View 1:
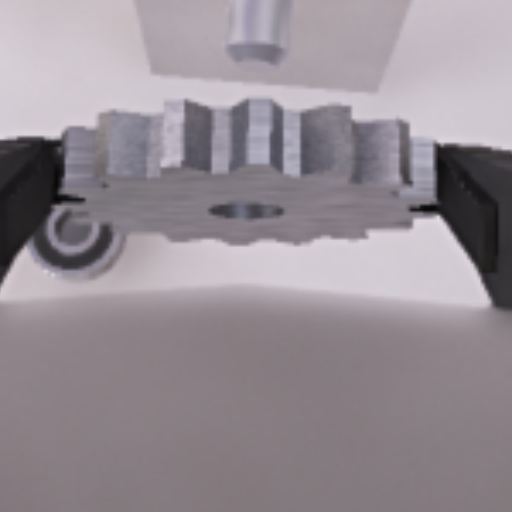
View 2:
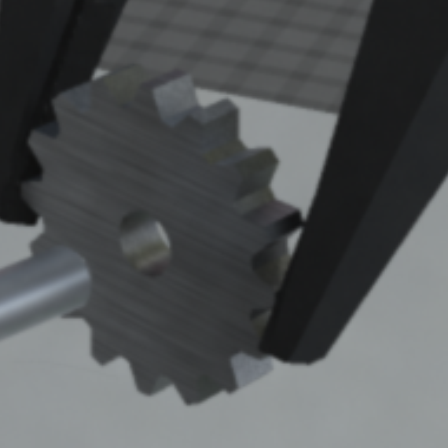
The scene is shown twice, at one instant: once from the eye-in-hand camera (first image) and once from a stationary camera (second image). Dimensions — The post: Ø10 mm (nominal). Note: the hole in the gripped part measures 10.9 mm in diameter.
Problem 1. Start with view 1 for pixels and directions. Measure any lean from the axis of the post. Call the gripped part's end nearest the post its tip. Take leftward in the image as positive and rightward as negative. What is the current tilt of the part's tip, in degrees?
4°
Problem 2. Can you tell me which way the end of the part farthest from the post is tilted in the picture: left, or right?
Right
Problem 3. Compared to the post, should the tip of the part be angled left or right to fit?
Right.
